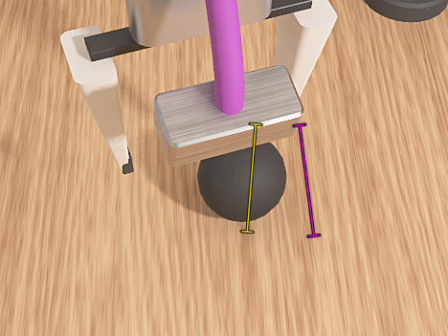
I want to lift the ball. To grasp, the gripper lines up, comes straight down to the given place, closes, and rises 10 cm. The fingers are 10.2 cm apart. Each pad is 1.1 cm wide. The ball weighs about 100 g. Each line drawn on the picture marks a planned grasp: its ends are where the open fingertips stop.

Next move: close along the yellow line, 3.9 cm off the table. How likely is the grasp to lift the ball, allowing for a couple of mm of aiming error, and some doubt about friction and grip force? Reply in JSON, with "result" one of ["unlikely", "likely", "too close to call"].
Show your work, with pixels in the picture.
Open fingertips: [247, 231] and [255, 124]
Way in: clear.
The fingers overlap it by 3.0 cm from their tips.
Width at the pads: 6.7 cm
Once gripped, the pads press on it about 10° from head-on.
Weight: about 100 g
Center of mass: [241, 177], 0.8 cm horizontally from the middle of where it's gripped
The pads can hold that.
Answer: {"result": "likely"}
